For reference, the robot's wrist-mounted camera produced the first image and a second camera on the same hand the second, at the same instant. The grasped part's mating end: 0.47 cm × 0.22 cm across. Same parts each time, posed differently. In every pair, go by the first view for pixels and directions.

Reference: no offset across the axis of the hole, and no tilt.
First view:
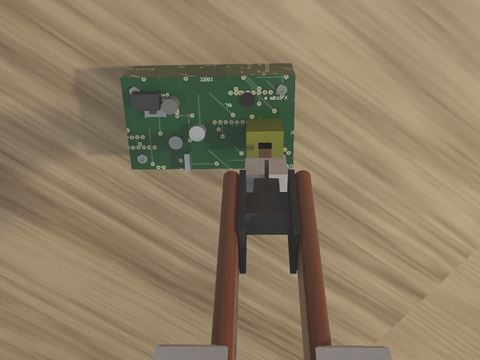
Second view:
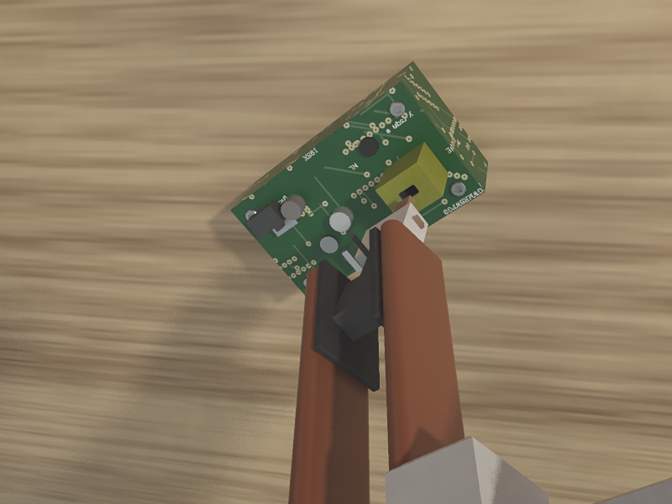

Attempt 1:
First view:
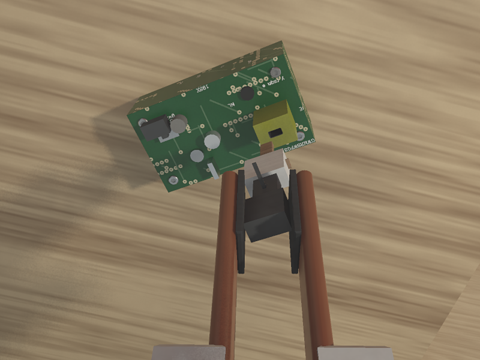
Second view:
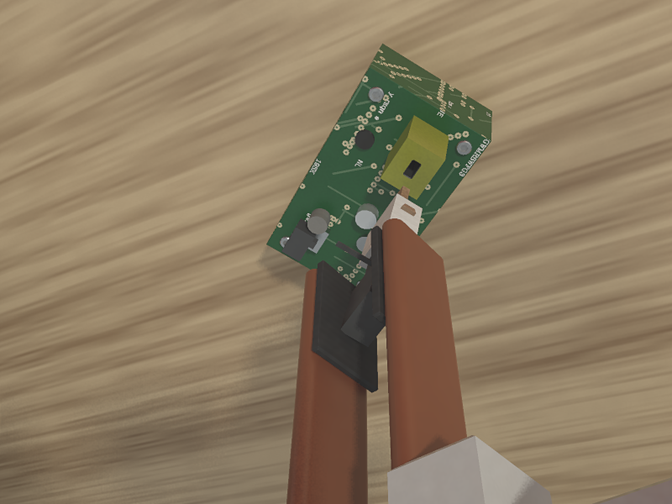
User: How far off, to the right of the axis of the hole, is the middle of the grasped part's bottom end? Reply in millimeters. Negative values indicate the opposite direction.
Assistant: -3
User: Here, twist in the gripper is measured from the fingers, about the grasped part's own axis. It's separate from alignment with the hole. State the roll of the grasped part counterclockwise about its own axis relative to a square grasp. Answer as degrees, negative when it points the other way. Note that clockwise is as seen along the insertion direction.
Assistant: 20.3
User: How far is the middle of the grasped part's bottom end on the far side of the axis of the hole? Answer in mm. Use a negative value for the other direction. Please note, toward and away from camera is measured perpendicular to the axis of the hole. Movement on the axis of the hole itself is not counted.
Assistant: 1
